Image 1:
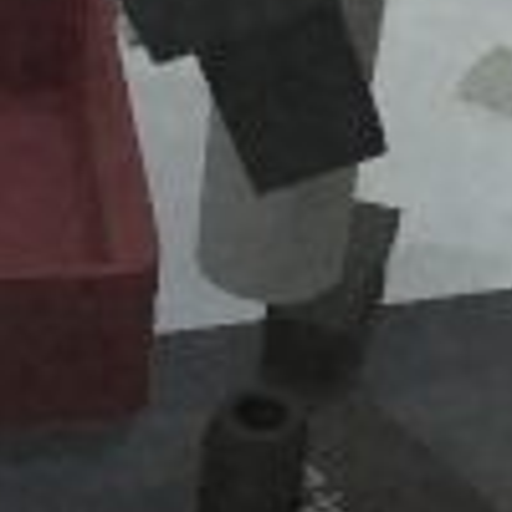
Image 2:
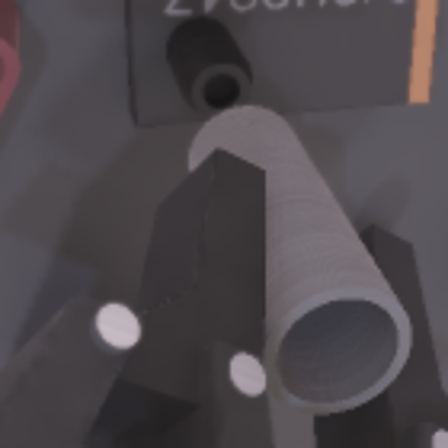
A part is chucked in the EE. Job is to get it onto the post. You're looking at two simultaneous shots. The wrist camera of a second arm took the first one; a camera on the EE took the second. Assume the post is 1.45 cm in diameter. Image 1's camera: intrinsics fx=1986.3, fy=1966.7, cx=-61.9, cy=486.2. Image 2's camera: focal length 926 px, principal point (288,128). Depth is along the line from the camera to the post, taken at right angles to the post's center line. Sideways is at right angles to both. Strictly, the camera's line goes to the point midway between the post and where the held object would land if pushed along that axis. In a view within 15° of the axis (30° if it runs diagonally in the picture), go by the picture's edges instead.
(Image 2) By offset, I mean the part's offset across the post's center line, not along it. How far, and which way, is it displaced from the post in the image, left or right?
2 mm left
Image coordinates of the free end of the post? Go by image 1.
(260,412)
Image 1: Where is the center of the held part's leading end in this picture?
(268,259)
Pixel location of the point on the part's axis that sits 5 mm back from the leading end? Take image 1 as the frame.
(272,227)
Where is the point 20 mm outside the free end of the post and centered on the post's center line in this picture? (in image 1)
(276,297)
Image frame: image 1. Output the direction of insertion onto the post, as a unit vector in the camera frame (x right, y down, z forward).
[0.02, 0.71, 0.71]
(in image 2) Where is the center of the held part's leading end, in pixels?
(243,156)
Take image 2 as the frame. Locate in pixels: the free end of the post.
(221,91)
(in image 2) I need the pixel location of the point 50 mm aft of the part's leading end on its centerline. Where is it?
(334,344)
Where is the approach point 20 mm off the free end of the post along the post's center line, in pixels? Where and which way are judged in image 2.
(244,136)
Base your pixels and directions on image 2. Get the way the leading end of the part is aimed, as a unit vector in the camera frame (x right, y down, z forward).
[-0.26, -0.42, 0.87]
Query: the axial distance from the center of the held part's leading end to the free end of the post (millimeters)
26 mm
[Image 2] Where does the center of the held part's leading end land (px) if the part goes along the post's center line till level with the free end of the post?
(214,96)
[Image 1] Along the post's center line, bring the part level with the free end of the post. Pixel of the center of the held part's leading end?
(249,408)
